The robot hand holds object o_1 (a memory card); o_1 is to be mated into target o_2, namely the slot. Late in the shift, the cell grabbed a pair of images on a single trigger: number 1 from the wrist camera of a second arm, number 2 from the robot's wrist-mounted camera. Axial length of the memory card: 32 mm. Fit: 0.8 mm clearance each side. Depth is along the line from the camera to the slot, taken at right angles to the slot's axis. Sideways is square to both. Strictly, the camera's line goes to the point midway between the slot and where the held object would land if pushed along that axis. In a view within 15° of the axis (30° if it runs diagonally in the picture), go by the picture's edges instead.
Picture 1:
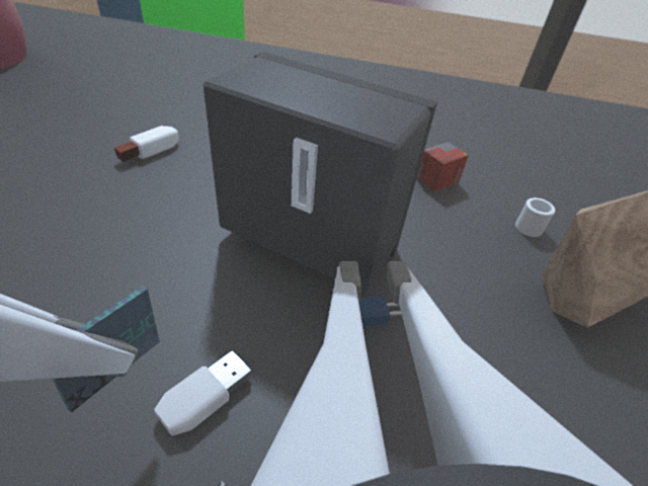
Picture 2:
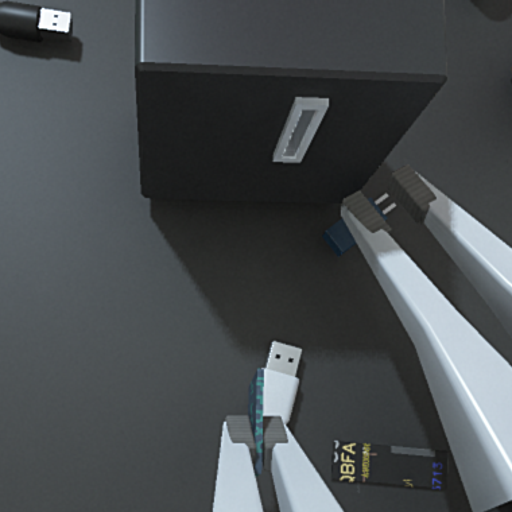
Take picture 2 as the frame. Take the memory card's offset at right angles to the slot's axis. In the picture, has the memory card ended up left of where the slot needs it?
Yes

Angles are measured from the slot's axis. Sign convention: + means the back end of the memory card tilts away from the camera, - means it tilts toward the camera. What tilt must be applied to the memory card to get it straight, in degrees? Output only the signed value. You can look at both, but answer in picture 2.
+6

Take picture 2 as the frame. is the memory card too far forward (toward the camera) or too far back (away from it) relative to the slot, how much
too far back, 12.7 mm

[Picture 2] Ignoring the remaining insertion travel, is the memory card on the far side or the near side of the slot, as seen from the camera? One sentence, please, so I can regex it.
It is on the far side.

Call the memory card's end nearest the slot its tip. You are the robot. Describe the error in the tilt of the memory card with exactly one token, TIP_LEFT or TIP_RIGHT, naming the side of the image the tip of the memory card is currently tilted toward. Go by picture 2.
TIP_RIGHT

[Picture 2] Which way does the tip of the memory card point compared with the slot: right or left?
Right

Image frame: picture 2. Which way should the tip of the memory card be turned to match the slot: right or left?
Left
